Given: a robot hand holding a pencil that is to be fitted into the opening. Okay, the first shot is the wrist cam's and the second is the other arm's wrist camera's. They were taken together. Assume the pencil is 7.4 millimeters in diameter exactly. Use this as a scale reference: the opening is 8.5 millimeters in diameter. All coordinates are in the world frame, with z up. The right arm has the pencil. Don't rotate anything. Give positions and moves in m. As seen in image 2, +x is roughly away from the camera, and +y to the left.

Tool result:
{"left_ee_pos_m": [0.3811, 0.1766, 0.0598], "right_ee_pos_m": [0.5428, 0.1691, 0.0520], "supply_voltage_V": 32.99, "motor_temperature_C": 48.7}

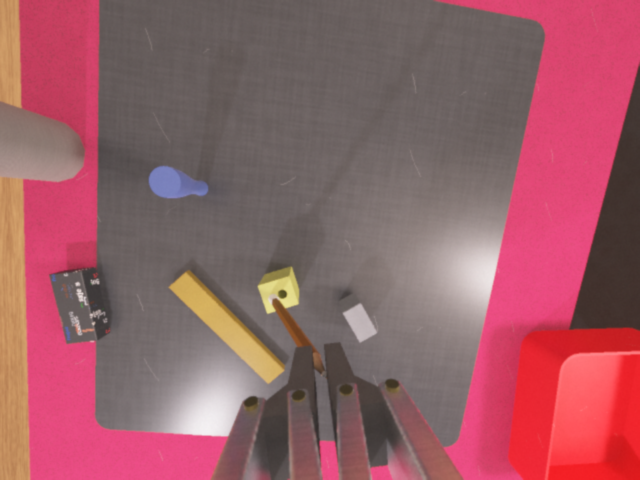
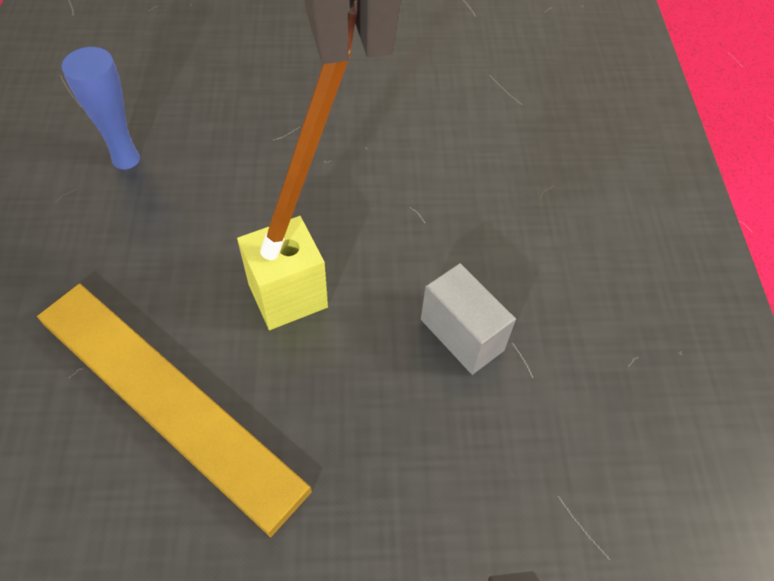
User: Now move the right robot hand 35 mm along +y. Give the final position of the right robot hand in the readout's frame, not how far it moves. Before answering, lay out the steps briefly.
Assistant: Now at [0.5428, 0.1691, 0.0520]
Move by [0.0000, 0.0350, 0.0000]
x: 0.5428 + 0.0000 = 0.5428
y: 0.1691 + 0.0350 = 0.2041
z: 0.0520 + 0.0000 = 0.0520
Answer: [0.5428, 0.2041, 0.0520]
